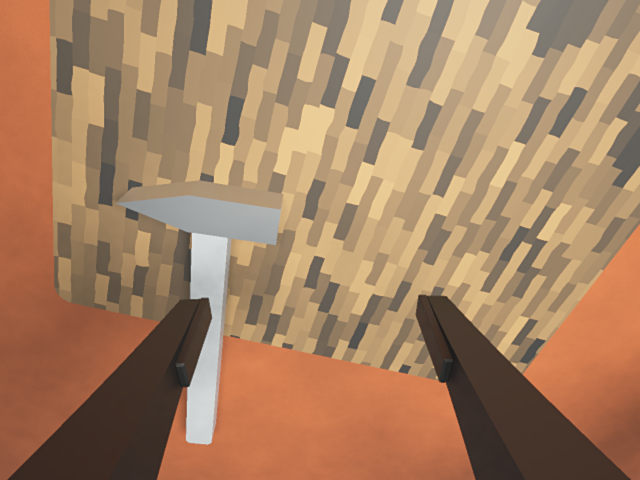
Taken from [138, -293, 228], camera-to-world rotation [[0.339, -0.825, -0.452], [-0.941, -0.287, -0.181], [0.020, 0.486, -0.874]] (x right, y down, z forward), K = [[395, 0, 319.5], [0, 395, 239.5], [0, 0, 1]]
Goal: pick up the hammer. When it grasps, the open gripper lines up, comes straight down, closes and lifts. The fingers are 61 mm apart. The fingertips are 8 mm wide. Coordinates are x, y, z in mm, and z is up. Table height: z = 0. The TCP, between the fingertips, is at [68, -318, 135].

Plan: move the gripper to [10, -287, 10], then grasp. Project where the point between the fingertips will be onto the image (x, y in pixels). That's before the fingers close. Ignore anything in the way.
[234, 235]

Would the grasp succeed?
Yes.
